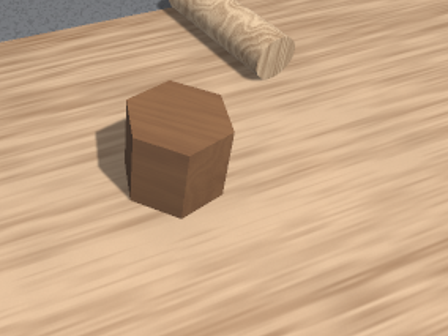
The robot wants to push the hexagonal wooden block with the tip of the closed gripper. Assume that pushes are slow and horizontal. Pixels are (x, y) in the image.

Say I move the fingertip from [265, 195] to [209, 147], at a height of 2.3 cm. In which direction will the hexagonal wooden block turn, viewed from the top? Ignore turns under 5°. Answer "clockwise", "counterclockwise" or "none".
counterclockwise
